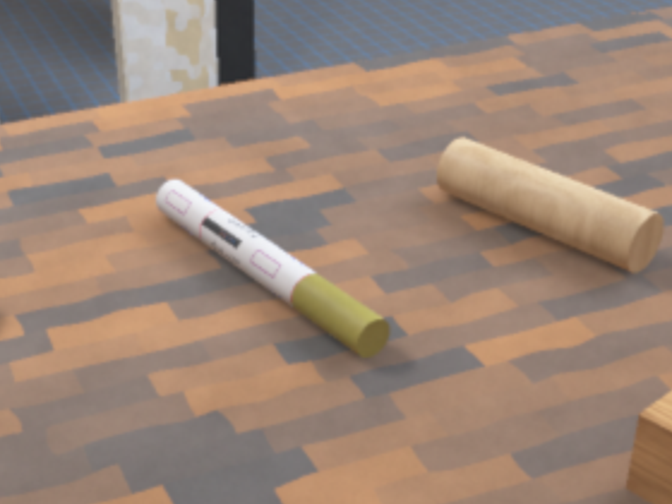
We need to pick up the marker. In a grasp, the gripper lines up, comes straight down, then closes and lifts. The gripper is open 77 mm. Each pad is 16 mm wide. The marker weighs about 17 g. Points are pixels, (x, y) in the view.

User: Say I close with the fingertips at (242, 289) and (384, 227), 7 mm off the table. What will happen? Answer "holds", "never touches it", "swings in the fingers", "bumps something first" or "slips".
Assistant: holds
